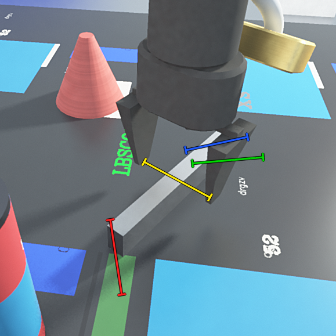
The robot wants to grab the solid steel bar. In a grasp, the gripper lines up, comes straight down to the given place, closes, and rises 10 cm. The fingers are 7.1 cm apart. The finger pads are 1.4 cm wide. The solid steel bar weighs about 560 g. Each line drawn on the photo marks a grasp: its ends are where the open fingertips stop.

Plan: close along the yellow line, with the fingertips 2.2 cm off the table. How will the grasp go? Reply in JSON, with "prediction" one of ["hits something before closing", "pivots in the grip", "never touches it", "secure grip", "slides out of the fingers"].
{"prediction": "secure grip"}
